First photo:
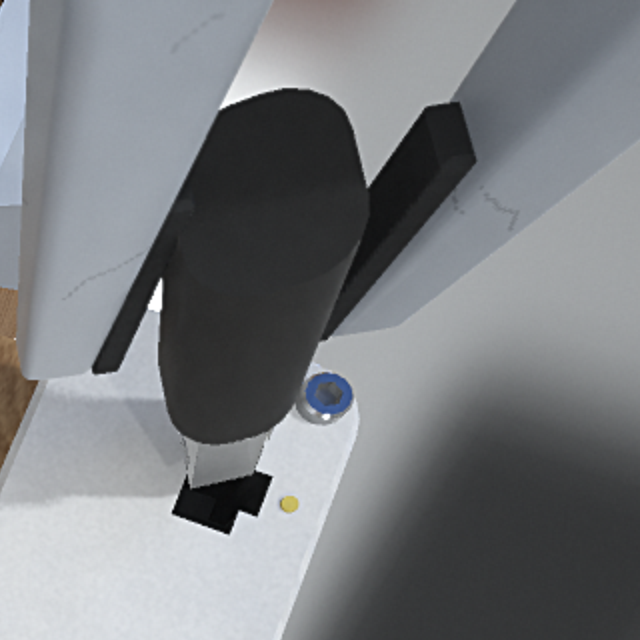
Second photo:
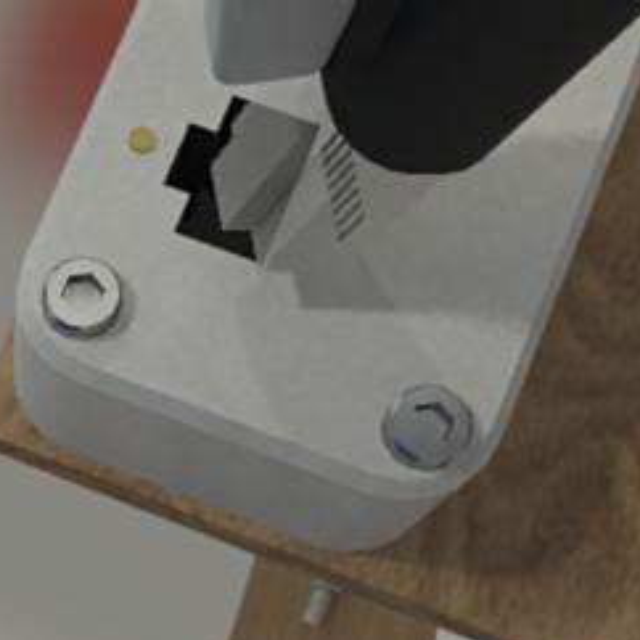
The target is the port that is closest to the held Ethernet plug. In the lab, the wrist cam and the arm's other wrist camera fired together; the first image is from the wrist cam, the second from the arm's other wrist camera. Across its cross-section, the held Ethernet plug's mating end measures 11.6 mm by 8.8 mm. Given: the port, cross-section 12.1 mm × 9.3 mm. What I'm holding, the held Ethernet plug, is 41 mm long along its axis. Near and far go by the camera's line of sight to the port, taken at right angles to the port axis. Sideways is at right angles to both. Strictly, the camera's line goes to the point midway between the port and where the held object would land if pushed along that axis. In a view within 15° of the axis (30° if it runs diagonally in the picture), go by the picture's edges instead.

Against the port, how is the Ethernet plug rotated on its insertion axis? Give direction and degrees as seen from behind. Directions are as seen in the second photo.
Anticlockwise 30°

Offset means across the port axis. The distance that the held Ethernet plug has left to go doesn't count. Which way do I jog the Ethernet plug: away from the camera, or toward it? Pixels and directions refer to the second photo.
away

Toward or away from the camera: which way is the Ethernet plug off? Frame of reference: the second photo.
Toward the camera

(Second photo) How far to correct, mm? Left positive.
3.1 mm

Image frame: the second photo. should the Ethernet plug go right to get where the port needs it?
no

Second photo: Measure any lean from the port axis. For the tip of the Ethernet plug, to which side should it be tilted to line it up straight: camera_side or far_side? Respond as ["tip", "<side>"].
["tip", "far_side"]

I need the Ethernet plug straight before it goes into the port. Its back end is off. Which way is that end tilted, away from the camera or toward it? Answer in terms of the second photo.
Away from the camera.

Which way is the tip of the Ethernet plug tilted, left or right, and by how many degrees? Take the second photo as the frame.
Left, 13 degrees
